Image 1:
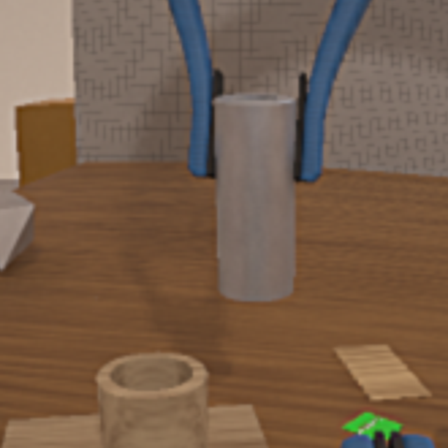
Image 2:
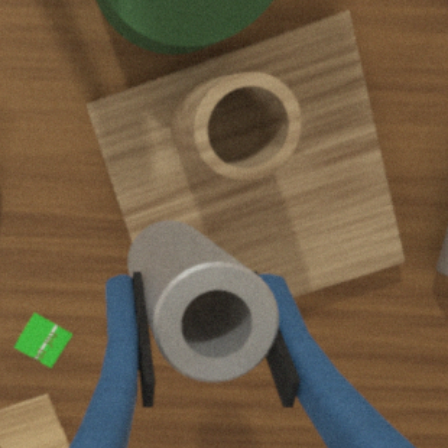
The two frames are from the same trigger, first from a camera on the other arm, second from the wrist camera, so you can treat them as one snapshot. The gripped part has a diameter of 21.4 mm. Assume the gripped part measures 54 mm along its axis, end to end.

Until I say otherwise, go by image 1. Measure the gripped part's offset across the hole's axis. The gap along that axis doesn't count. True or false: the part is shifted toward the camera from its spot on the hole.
False
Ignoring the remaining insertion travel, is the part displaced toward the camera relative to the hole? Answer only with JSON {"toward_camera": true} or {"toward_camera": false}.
{"toward_camera": false}
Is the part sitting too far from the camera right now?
Yes
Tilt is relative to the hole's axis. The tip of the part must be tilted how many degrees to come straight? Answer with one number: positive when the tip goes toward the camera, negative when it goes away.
+3°
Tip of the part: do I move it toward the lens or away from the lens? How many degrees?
Toward the lens, 3°
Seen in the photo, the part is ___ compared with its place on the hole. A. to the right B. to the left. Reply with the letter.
A
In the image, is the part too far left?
No
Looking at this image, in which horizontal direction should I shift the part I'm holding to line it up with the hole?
To the left.
